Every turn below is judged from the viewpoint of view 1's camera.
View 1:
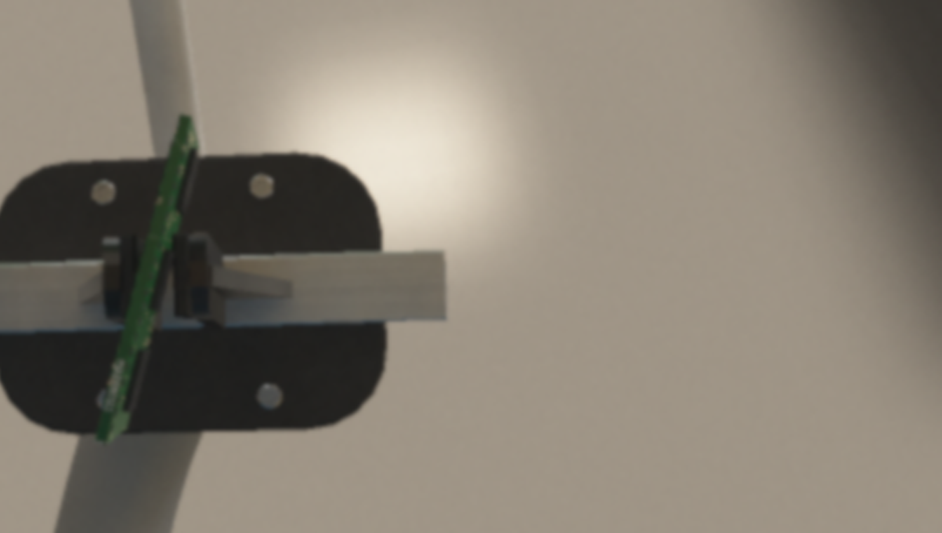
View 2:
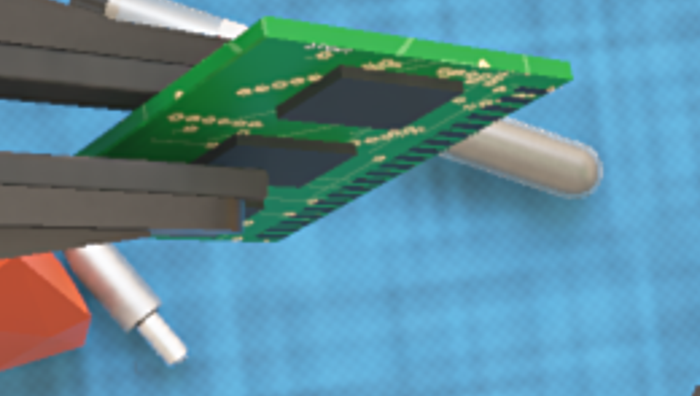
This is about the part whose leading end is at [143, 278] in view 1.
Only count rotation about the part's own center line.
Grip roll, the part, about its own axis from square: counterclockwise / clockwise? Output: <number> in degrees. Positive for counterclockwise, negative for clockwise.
-16
